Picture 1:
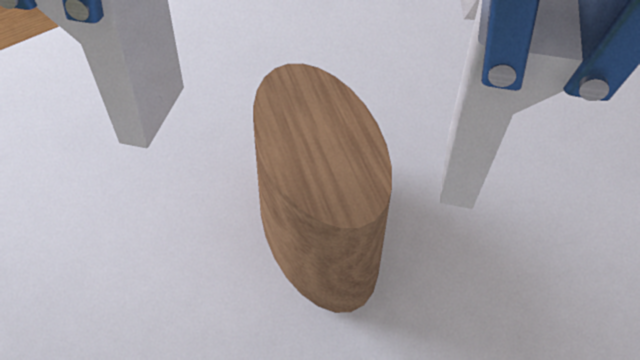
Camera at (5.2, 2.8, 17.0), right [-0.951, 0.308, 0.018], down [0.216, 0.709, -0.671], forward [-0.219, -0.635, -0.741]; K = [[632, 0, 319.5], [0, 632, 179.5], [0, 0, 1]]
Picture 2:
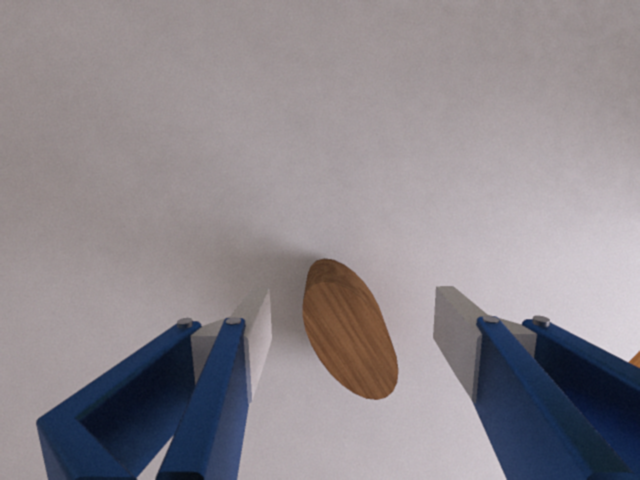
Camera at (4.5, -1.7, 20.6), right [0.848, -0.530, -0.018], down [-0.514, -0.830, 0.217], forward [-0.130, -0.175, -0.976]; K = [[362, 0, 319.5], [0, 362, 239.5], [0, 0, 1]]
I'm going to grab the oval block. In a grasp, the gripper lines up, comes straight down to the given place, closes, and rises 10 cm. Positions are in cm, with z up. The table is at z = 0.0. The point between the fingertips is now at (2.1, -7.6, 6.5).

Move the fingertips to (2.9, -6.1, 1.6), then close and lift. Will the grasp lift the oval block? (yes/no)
no
